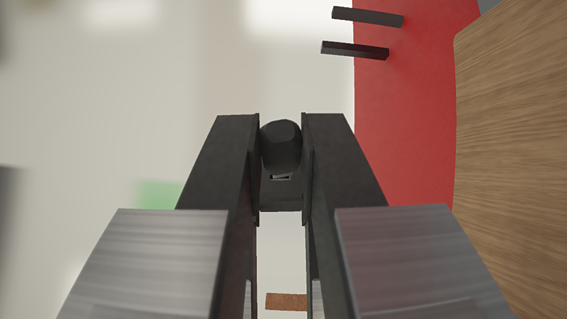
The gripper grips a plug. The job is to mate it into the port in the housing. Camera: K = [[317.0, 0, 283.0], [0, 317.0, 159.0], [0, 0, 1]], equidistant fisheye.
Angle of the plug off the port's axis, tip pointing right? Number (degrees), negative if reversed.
0
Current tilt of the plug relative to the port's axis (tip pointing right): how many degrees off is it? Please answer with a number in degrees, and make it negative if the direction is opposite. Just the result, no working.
0
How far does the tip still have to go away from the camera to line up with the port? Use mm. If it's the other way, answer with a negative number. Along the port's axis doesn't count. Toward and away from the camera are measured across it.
1.7
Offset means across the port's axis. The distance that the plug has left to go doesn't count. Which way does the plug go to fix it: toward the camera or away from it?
Away from the camera, 1.7 mm.
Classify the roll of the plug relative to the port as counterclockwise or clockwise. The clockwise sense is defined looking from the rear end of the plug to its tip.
Counterclockwise
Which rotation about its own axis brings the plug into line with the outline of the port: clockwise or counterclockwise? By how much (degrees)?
11° clockwise
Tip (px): (281, 168)
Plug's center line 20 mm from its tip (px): (280, 152)
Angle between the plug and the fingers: 47°
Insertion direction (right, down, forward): [0.00, 0.32, 0.95]
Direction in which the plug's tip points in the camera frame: [0.00, 0.32, 0.95]
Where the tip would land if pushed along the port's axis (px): (281, 173)
